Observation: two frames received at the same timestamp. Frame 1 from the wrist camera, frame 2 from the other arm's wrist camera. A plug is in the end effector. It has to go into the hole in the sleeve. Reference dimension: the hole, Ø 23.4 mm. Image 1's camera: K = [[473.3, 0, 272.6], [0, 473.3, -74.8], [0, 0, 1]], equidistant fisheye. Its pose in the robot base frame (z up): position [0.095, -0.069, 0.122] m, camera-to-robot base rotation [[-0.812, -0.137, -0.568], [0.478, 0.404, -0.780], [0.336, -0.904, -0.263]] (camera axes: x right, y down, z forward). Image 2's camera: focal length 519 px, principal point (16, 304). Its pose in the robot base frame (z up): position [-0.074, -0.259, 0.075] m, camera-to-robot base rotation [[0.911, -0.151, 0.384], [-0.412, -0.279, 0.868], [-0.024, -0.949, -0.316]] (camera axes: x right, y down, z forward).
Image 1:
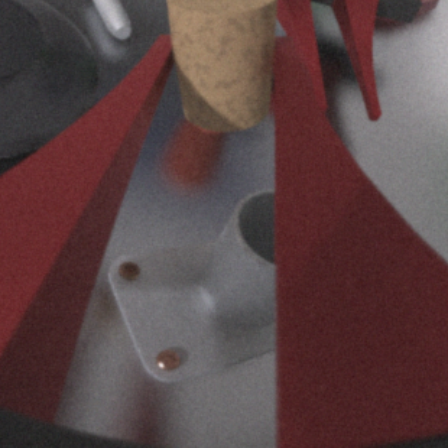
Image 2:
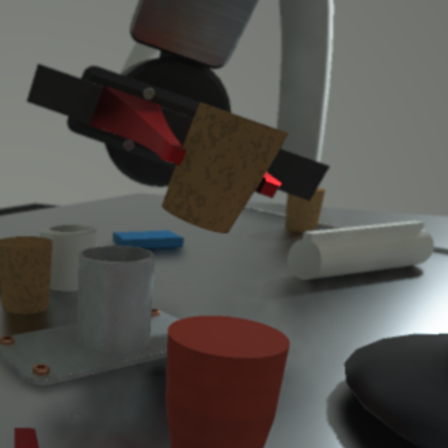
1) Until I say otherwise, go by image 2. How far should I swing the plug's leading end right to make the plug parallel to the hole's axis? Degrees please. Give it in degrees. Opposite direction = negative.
20
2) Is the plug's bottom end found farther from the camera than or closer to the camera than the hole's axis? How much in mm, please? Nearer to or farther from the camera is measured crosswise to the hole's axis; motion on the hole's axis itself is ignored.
closer, 17.5 mm
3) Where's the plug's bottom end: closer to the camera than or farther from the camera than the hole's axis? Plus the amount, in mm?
closer, 17.5 mm
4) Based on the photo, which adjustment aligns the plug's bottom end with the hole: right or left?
left
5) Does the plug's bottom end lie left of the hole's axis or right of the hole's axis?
right
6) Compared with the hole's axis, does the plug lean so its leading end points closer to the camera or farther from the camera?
farther
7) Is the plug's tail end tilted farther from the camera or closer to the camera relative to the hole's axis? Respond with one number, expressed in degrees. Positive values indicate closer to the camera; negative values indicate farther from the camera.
4
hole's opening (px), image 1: (286, 228)
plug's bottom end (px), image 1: (226, 107)
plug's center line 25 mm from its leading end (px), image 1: (222, 13)
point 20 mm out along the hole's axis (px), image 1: (320, 176)
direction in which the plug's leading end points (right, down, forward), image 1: [0.00, 0.98, 0.17]
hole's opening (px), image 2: (116, 253)
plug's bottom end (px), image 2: (194, 218)
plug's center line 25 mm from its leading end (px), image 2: (235, 134)
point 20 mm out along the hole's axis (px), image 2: (118, 194)
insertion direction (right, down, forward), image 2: [0.02, 0.95, 0.32]
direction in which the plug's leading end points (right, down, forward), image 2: [-0.30, 0.85, 0.43]
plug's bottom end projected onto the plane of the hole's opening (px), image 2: (190, 268)
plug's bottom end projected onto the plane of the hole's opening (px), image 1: (209, 149)
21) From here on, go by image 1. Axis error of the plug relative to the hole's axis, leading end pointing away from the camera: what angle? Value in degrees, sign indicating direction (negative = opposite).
-1
